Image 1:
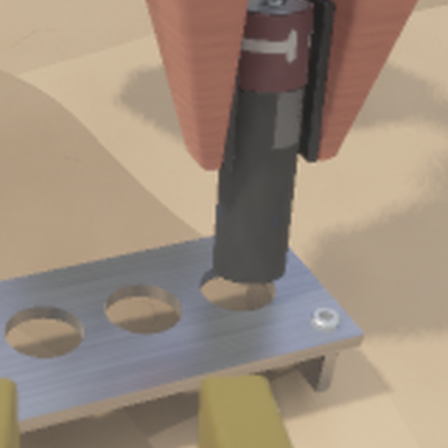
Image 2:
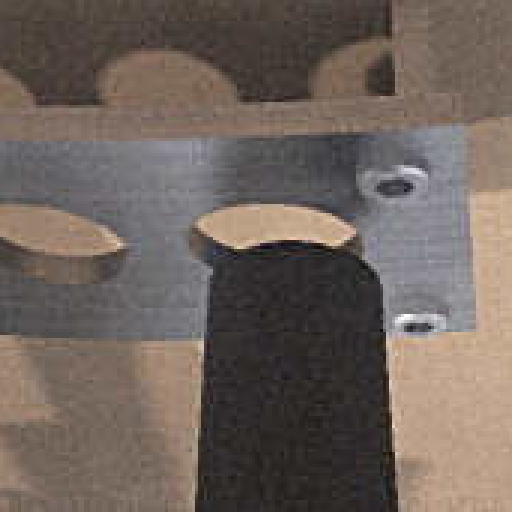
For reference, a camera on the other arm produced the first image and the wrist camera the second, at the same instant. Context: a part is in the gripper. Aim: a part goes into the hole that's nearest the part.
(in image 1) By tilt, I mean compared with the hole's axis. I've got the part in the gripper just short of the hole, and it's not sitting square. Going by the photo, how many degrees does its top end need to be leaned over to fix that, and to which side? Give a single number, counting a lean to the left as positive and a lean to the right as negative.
-4°
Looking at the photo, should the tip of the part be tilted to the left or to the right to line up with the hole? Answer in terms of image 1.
To the left.
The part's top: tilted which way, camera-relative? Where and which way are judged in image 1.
Away from the camera.
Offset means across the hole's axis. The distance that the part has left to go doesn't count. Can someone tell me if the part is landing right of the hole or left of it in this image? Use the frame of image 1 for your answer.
It's landing right of it.
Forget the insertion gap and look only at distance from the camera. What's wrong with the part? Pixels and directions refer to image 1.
Too far from the camera.
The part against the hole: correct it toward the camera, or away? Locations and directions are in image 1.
toward the camera
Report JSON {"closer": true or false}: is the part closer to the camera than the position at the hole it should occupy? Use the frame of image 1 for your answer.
{"closer": false}
